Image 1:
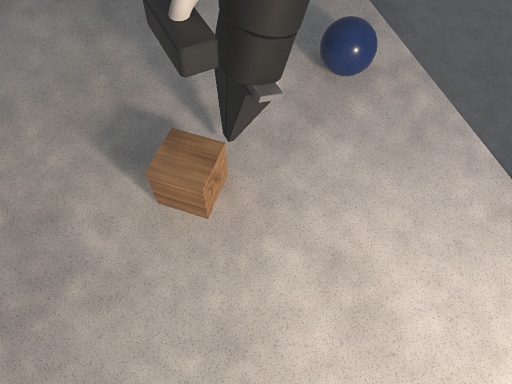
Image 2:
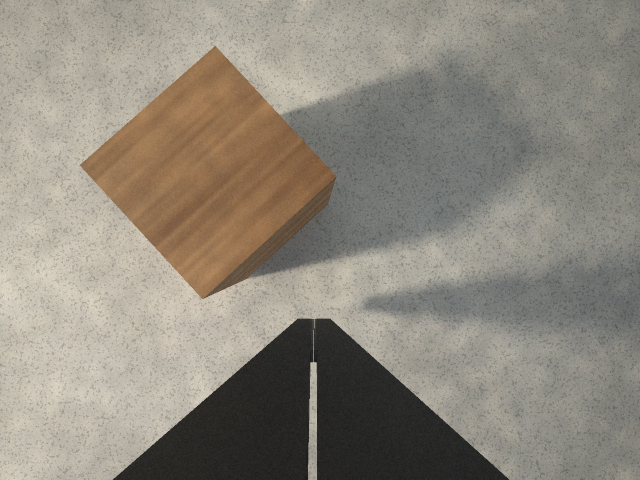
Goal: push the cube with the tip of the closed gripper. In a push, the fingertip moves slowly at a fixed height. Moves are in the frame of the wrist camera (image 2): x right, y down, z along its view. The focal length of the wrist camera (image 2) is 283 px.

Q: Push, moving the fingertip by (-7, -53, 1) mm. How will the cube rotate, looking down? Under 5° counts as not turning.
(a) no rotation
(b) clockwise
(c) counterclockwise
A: c
